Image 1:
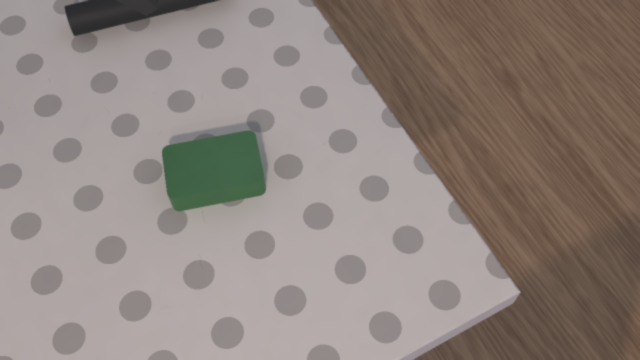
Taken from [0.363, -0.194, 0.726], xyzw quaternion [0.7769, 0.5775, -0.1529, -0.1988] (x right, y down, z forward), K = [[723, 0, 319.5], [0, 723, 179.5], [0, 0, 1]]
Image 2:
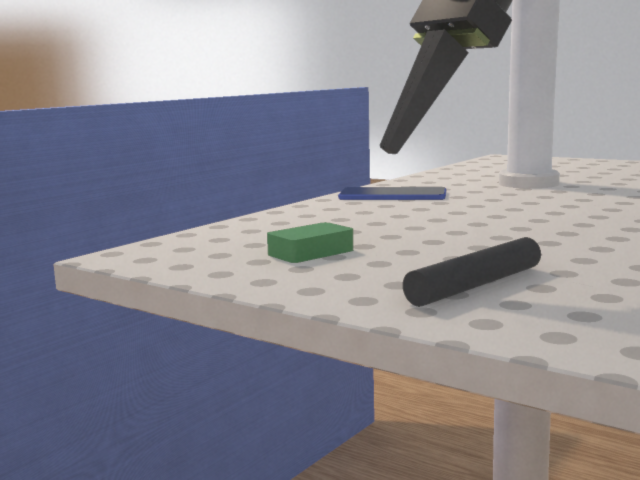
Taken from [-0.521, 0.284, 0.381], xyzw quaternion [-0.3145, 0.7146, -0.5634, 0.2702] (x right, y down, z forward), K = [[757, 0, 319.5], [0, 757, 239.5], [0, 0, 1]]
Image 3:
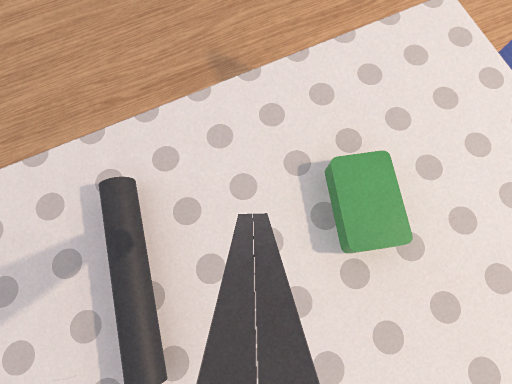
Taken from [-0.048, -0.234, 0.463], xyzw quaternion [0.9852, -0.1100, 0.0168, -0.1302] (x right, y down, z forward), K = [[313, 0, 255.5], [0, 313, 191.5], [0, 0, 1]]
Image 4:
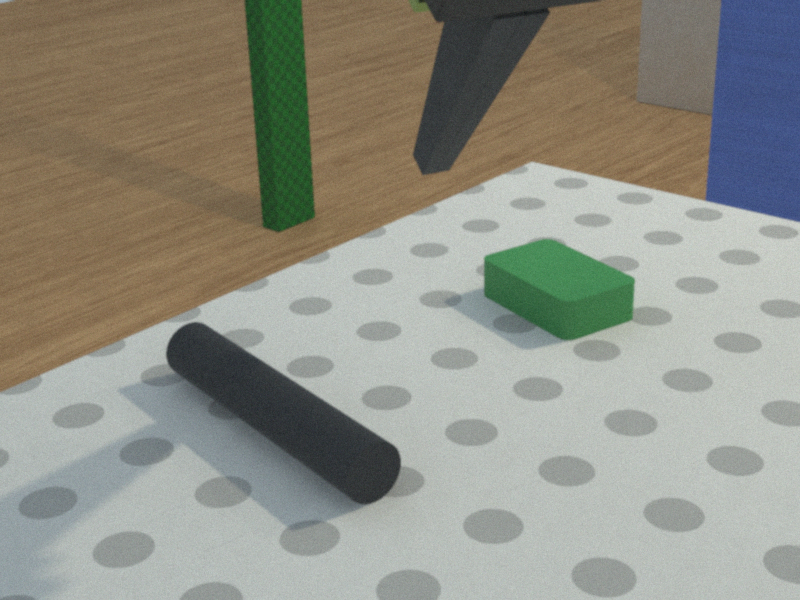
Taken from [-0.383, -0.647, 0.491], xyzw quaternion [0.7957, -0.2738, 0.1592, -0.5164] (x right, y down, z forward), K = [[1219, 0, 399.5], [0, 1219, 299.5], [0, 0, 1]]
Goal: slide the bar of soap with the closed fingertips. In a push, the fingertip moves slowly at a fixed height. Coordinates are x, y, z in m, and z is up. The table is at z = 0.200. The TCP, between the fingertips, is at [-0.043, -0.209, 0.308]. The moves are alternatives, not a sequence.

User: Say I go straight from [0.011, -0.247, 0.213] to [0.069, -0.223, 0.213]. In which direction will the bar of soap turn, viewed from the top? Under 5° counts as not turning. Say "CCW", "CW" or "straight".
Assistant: CCW

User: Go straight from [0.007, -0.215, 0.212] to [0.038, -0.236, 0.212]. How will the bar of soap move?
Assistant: It slides, and turns counterclockwise by about 20° (seen from above).

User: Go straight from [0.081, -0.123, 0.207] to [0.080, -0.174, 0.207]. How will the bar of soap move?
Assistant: It slides, and turns clockwise by about 20° (seen from above).

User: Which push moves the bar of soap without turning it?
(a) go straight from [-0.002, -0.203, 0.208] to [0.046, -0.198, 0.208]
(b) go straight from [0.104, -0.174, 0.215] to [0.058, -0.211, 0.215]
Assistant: (a)

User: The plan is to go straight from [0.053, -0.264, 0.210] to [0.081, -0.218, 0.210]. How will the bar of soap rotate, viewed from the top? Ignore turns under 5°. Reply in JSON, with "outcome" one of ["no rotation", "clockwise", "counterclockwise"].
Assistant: {"outcome": "counterclockwise"}

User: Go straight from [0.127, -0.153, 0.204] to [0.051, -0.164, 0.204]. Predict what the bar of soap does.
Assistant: It slides, and turns counterclockwise by about 35° (seen from above).

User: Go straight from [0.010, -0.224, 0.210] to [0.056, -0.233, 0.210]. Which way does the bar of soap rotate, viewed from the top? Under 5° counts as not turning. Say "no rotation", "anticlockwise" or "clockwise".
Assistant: anticlockwise

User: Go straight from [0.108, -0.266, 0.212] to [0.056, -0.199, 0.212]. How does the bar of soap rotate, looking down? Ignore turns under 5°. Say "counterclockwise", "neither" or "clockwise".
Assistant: clockwise

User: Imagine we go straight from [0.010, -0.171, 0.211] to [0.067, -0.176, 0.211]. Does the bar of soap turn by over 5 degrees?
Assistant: Yes

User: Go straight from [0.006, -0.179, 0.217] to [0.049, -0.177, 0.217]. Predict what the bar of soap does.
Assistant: It slides, and turns clockwise by about 20° (seen from above).

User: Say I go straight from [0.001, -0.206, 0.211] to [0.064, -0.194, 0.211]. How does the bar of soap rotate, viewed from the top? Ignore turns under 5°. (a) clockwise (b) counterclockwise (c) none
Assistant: c

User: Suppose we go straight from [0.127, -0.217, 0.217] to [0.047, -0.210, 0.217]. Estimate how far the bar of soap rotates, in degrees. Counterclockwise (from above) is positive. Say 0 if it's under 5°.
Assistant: -38

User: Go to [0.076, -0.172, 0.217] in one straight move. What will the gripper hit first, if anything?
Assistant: The bar of soap

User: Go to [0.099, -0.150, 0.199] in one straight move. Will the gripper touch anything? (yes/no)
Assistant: yes
